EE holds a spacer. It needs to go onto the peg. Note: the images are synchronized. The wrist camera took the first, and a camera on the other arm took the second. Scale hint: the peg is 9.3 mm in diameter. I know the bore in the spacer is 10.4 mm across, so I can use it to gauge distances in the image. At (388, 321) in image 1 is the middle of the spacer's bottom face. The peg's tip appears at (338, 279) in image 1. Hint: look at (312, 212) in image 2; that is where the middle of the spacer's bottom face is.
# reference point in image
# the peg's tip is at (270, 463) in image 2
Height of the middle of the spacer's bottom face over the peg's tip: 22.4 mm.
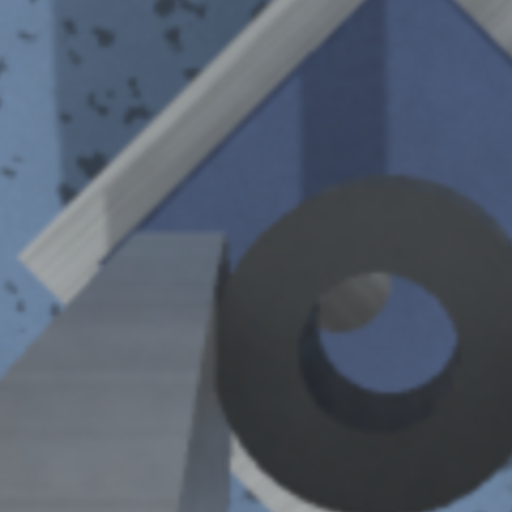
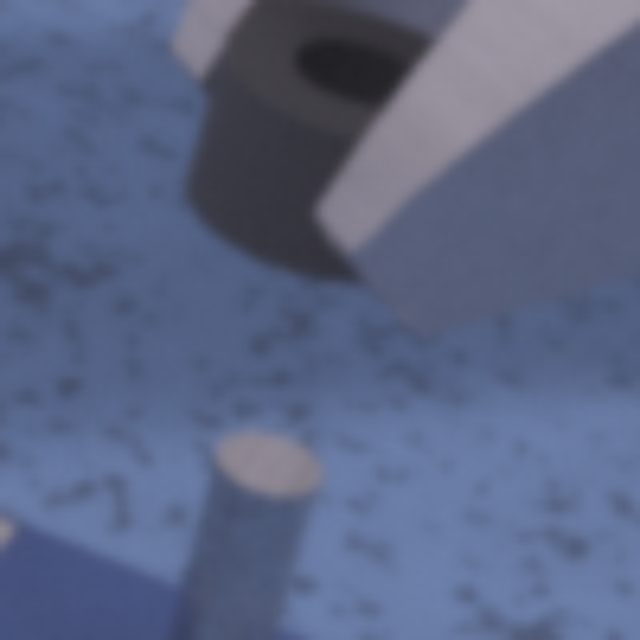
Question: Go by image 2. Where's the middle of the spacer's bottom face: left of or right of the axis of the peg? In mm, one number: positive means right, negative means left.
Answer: -2.2
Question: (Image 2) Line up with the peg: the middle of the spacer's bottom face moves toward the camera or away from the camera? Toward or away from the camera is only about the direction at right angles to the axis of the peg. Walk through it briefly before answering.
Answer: Leading end at (312, 212), peg at (270, 463)
Gap along the axis ≈ 22.4 mm
Pushed straight on, it lands at (251, 434)
Its miss has a component of 23.1 px away from the camera
Scale that way ≈ 6.16 px/mm
Offset = 23.1 / 6.16 = 3.8 mm
Answer: Toward
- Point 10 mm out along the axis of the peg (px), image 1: (334, 295)
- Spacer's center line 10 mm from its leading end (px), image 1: (380, 345)
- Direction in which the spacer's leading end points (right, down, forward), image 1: [0.05, -0.03, 1.00]
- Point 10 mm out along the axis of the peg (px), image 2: (297, 366)
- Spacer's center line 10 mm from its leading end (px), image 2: (345, 107)
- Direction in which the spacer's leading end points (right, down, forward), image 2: [-0.15, 0.78, 0.60]
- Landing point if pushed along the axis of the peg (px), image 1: (388, 282)
